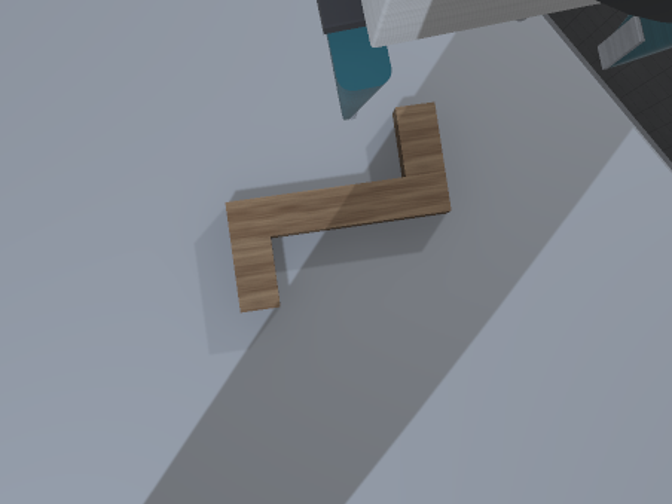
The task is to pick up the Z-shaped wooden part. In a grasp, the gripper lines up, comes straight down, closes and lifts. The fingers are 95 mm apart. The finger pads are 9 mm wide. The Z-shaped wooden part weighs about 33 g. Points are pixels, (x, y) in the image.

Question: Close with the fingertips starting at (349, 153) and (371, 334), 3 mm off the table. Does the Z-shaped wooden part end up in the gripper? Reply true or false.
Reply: true
